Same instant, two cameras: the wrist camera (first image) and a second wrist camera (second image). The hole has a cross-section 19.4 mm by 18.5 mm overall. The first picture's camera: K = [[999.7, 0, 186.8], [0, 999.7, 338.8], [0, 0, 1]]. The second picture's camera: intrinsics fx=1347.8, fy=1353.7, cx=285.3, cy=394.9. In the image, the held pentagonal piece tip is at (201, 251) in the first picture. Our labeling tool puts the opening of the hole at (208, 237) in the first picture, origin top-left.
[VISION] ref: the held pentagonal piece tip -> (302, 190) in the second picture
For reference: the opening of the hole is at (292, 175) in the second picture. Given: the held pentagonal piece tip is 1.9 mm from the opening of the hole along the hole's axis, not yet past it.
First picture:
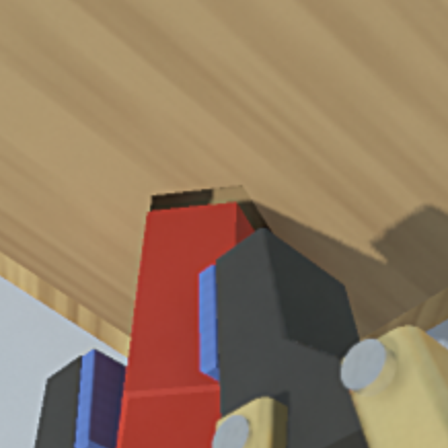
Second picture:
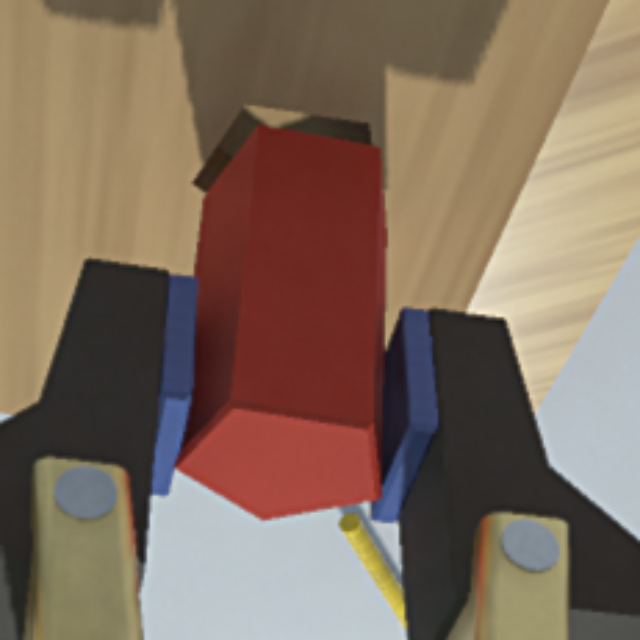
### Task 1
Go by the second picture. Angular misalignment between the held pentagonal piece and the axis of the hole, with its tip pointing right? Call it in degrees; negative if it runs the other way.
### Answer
2
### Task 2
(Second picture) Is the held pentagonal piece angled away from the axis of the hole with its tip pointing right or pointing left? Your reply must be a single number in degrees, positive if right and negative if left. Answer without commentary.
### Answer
2
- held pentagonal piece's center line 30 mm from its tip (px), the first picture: (191, 423)
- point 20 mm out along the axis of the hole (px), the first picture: (198, 346)
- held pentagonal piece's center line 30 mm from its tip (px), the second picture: (284, 446)
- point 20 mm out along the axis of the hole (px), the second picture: (288, 335)
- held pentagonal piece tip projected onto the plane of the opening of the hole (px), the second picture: (302, 176)
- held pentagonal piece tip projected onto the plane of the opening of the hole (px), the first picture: (202, 242)
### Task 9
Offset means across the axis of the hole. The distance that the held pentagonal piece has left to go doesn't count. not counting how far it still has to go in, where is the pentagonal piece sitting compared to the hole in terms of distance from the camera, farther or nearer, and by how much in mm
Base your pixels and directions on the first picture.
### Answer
farther, 0.9 mm
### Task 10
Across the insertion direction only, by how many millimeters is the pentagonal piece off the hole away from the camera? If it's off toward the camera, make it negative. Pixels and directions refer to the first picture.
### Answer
+0.9 mm
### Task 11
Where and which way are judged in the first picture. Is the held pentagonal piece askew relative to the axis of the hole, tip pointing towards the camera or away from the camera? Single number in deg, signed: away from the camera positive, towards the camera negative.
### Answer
2
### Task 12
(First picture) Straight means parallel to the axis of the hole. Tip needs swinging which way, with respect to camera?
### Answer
Toward the camera.
